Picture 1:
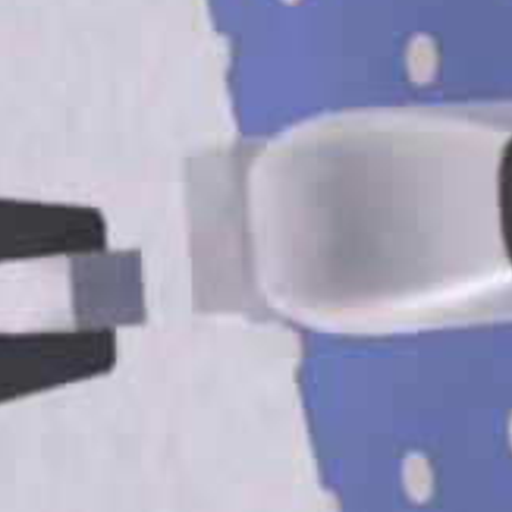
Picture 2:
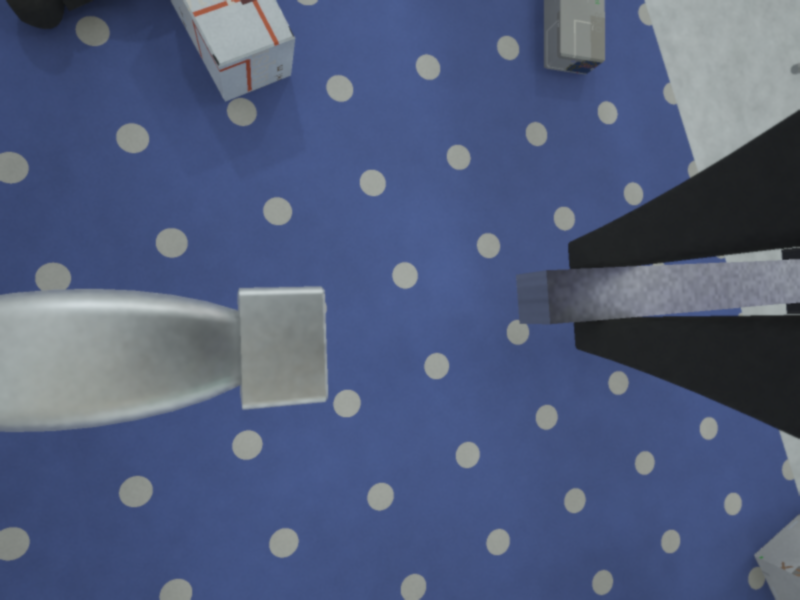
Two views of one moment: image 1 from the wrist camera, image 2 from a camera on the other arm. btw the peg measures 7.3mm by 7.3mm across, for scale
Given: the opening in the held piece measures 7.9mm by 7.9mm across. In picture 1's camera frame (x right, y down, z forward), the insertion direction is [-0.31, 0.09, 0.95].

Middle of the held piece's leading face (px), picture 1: (265, 229)
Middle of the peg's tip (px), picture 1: (107, 289)
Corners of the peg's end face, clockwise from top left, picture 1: (67, 253), (140, 248), (147, 324), (74, 331)
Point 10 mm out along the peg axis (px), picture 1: (143, 286)
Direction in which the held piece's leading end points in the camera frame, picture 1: [-0.33, 0.07, 0.94]
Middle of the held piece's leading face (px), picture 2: (317, 341)
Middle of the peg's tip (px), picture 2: (532, 298)
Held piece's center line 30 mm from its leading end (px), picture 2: (35, 357)
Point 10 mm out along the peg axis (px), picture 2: (469, 302)
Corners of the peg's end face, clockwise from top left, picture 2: (515, 274), (546, 270), (550, 324), (519, 323)
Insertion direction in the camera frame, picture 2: [0.94, -0.05, 0.35]
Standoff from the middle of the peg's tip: 30.2 mm
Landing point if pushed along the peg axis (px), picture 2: (521, 324)
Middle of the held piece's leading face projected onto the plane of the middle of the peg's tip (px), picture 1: (134, 248)

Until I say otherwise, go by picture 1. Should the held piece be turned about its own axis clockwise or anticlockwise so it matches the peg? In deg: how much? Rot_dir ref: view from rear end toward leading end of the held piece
0 deg

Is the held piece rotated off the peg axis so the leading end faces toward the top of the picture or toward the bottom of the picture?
Up

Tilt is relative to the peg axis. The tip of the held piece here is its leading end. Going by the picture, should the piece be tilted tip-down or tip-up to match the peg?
tip-down

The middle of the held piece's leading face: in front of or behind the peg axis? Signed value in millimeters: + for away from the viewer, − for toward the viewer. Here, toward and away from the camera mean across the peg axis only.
3.1

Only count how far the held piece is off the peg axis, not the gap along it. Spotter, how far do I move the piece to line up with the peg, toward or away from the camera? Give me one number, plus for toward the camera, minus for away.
+3.1 mm

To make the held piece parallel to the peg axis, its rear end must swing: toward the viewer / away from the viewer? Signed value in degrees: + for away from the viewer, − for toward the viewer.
-1

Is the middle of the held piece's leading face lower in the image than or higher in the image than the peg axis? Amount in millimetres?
Higher, 3.6 mm

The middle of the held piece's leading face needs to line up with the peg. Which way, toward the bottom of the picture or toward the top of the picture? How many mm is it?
Down, 3.6 mm

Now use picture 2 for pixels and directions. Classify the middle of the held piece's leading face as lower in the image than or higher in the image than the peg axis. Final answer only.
Lower

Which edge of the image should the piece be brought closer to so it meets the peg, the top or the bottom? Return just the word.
top
